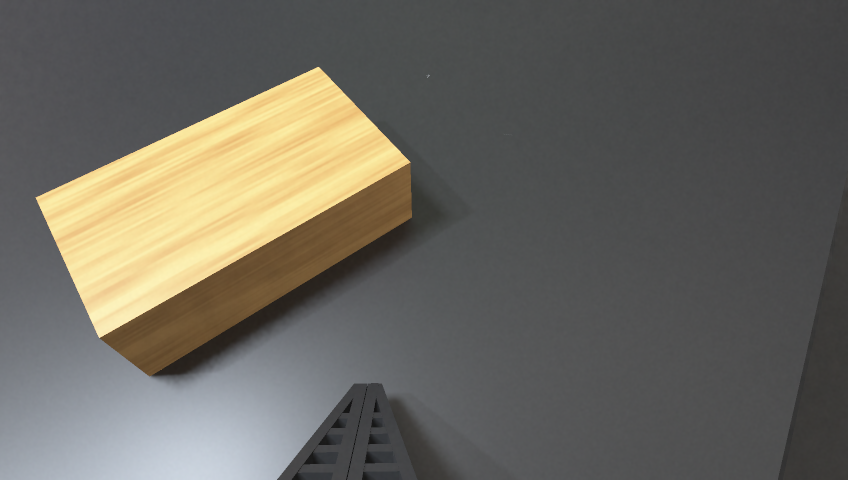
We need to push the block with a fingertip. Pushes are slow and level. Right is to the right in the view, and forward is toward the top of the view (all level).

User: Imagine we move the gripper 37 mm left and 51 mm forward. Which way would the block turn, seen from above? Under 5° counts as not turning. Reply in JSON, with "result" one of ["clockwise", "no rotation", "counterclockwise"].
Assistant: {"result": "no rotation"}

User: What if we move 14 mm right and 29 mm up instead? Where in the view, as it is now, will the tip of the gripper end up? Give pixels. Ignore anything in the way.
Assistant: (421, 355)
